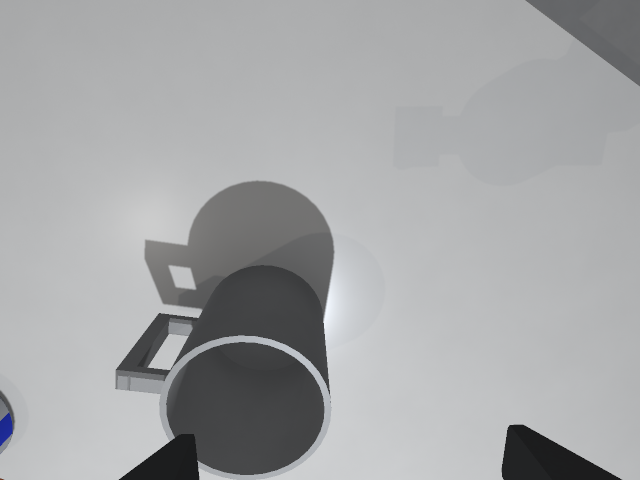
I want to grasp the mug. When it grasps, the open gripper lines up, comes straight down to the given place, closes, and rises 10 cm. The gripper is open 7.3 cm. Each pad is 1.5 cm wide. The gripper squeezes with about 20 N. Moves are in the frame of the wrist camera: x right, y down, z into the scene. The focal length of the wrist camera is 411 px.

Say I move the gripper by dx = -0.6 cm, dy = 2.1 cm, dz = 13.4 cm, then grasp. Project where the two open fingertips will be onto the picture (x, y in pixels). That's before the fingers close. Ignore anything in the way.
(258, 369) and (388, 366)

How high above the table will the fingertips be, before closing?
7.7 cm

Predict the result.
It's held firmly, and lifts cleanly.
